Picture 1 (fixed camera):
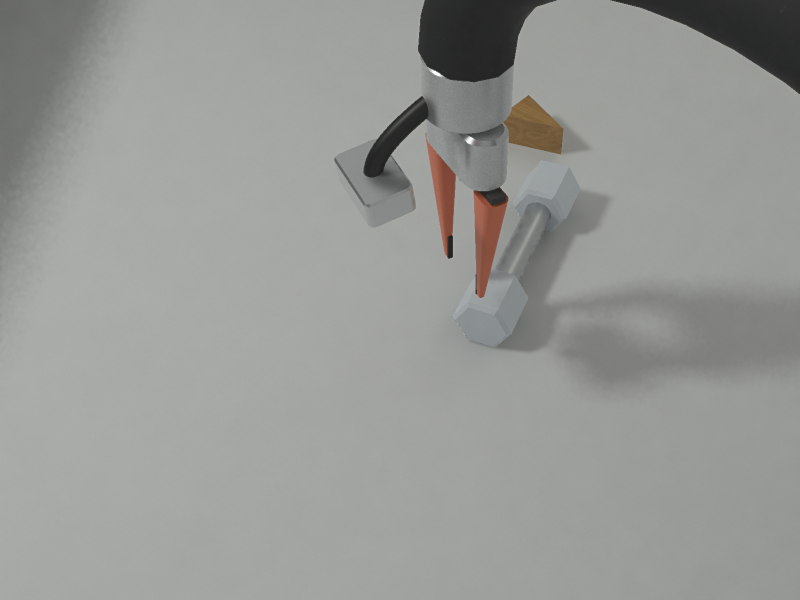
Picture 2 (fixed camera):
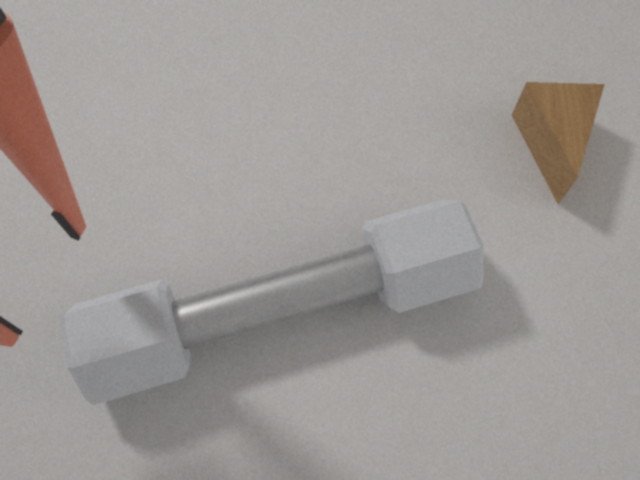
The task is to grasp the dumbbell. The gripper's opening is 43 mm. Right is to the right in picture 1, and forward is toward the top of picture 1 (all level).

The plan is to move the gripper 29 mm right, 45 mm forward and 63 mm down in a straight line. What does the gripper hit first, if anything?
The dumbbell
